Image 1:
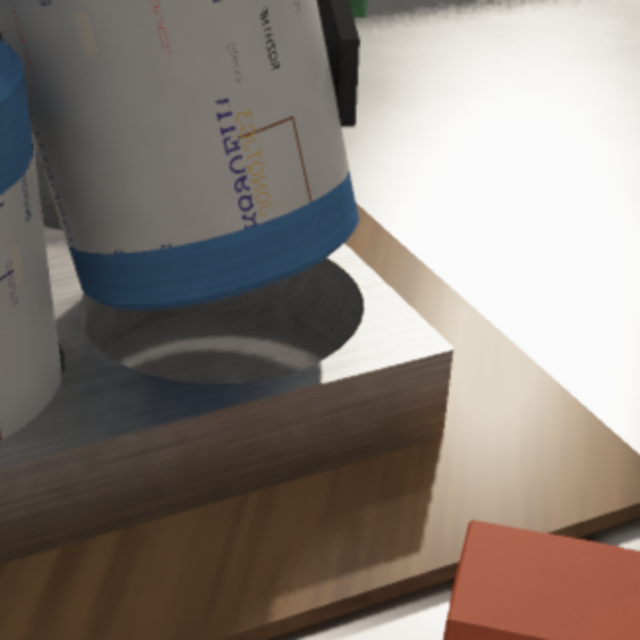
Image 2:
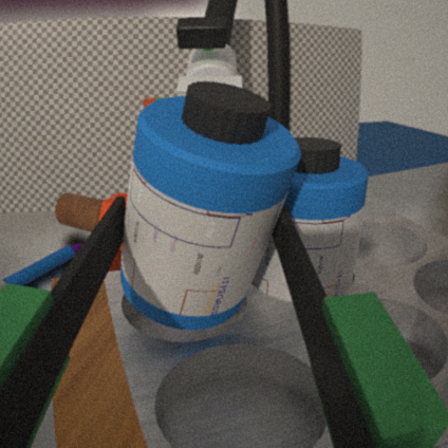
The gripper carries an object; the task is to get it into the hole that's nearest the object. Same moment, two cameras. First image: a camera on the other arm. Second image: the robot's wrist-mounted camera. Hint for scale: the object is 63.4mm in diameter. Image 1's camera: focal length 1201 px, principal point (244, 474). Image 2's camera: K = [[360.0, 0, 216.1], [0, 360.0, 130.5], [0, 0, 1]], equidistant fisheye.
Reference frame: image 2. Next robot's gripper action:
Tilt the object's top 11 deg left and 14 deg farther from the camera, pivoting on its lower end. Then push it straight in.
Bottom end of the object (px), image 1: (220, 256)
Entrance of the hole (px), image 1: (222, 302)
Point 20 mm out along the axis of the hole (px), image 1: (220, 222)
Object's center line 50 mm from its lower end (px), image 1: (161, 24)
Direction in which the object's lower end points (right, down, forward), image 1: [0.23, 0.87, 0.44]
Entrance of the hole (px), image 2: (183, 299)
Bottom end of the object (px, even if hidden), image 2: (183, 281)
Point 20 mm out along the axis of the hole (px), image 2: (182, 267)
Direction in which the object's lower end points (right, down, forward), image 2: [-0.22, 0.90, 0.39]
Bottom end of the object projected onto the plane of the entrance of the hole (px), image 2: (183, 299)
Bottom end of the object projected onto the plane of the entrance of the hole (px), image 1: (222, 302)

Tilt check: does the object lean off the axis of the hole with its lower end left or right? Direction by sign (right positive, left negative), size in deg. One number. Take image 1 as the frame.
13

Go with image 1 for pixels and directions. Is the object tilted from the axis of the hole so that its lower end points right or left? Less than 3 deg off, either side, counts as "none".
Right
